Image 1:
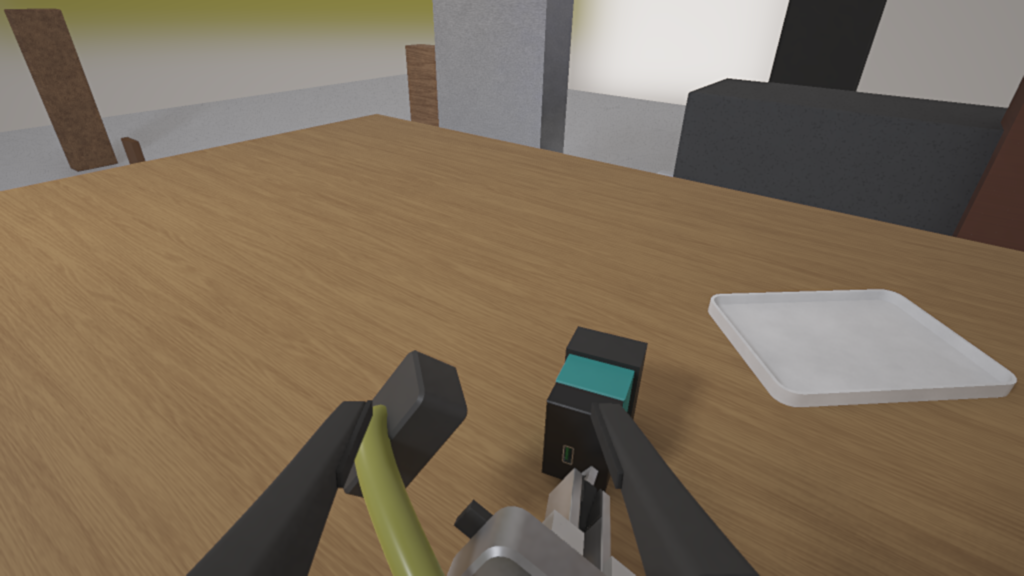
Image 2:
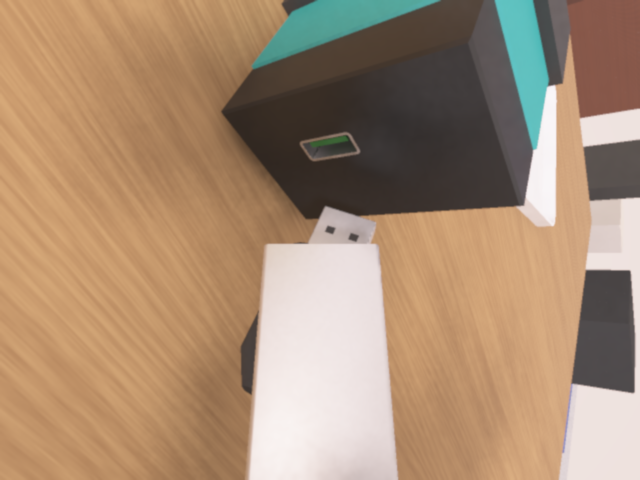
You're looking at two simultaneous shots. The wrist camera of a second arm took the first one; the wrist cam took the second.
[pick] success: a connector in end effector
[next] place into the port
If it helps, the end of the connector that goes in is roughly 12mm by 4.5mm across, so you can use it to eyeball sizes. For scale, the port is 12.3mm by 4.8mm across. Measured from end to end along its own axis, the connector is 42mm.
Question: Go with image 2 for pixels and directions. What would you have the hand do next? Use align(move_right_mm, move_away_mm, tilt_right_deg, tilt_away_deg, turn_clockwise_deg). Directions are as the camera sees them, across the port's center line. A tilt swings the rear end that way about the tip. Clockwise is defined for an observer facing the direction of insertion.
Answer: align(-10.9, -8.8, 0, 0, -32)
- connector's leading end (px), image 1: (588, 473)
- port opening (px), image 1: (567, 455)
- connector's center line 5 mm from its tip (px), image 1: (585, 480)
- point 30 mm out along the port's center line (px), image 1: (550, 497)
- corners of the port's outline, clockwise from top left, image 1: (564, 445), (572, 448), (571, 464), (563, 461)
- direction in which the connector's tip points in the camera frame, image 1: [0.38, -0.46, 0.80]
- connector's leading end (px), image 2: (350, 219)
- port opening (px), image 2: (329, 147)
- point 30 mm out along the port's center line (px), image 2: (270, 259)
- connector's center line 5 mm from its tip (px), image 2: (342, 236)
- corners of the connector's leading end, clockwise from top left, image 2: (325, 205), (376, 221), (374, 232), (325, 217)
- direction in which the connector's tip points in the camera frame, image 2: [0.36, -0.78, 0.50]
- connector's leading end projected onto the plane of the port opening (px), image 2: (362, 191)
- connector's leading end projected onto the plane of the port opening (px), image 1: (592, 461)
